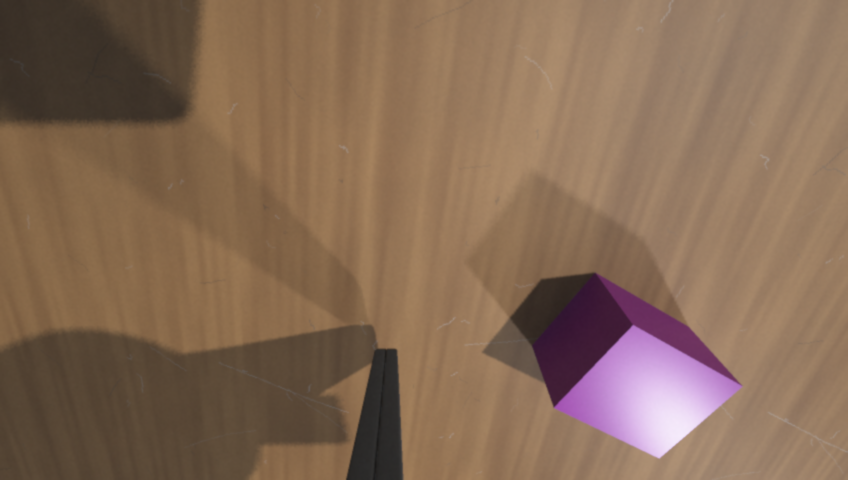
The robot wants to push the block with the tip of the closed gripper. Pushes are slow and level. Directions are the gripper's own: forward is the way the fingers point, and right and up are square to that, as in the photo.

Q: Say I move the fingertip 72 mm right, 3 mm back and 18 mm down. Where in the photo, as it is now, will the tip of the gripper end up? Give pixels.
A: (624, 406)

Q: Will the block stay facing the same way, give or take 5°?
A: No.

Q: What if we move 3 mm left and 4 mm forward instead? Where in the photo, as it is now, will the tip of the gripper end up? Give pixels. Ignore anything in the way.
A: (379, 350)

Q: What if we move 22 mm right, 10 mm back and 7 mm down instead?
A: (466, 404)

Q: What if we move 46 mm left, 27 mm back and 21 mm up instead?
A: (155, 397)
